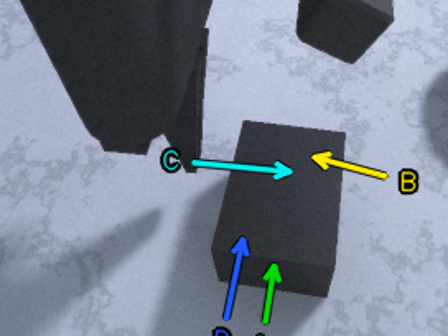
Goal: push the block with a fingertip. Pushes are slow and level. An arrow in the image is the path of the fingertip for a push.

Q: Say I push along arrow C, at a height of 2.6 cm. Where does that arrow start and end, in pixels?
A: From (194, 162) to (289, 171)

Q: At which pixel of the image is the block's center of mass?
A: (283, 205)

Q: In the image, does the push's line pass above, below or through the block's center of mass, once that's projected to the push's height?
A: Above it

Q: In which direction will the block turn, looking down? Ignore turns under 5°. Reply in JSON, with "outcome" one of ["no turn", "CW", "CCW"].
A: {"outcome": "CW"}
